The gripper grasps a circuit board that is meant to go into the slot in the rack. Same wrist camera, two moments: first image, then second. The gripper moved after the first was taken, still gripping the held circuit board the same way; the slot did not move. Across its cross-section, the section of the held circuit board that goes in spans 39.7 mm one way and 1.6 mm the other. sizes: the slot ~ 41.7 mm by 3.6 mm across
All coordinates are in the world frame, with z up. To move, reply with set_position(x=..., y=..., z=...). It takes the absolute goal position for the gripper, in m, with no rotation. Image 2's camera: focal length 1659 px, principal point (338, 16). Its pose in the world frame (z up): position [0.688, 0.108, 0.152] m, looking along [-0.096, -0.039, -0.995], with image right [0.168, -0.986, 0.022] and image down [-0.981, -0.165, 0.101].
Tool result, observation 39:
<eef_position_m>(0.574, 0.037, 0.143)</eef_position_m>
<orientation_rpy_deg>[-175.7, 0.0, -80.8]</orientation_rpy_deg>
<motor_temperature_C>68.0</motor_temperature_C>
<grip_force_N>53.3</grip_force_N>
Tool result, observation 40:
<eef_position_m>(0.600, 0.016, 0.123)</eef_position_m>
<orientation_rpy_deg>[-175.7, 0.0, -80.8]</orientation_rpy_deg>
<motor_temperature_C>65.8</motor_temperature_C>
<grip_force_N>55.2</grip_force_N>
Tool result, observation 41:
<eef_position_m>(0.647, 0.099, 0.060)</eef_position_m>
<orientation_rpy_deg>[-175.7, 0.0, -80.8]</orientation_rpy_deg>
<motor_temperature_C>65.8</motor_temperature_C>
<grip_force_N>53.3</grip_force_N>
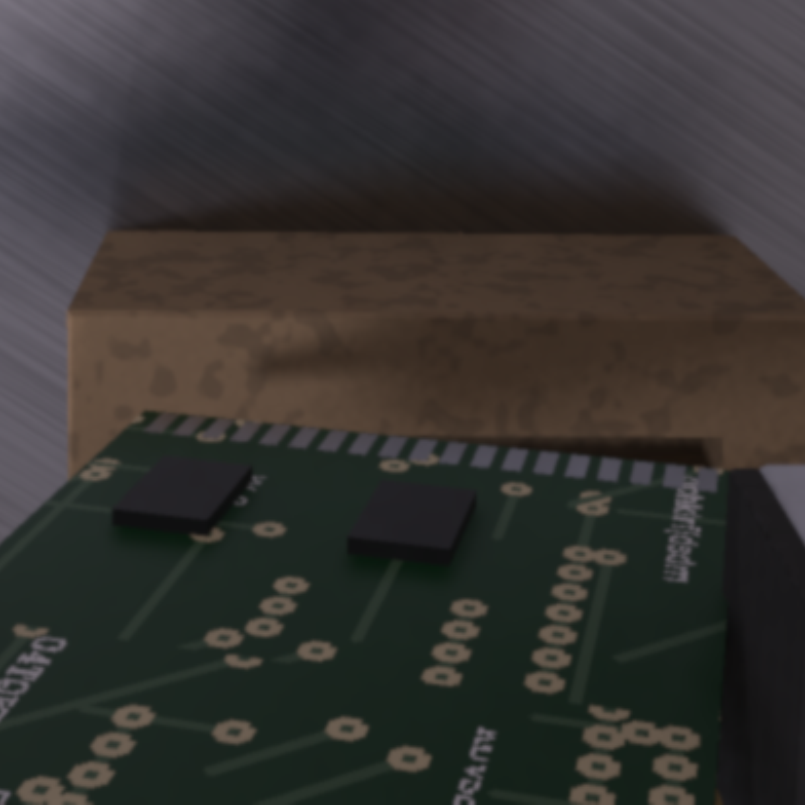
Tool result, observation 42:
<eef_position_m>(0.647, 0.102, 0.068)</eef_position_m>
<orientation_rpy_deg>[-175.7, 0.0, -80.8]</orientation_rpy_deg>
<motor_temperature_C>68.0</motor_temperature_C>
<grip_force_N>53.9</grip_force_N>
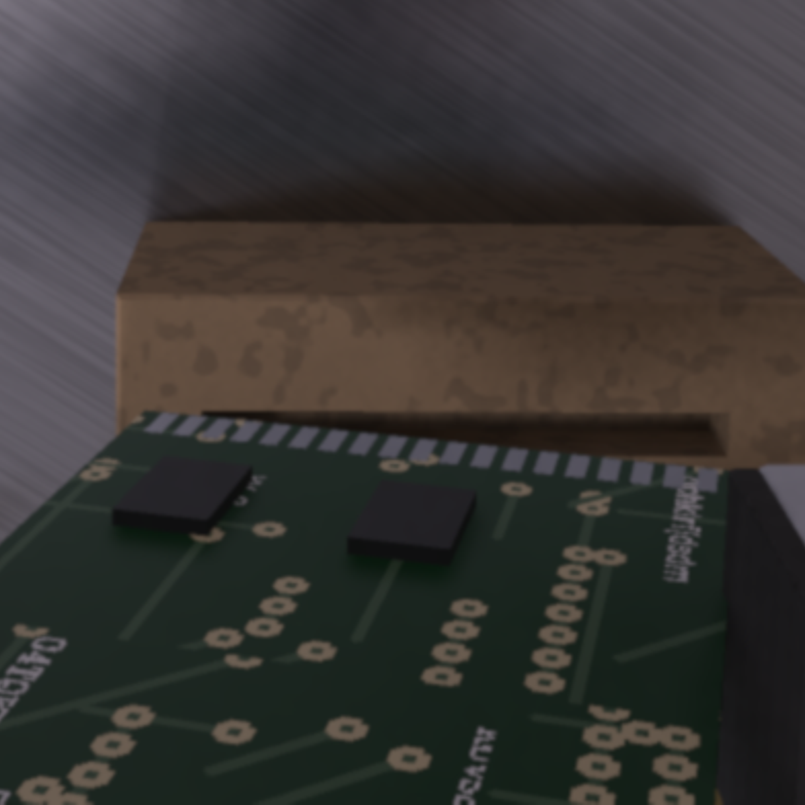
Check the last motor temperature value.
68.0 C
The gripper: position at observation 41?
(0.647, 0.099, 0.060)
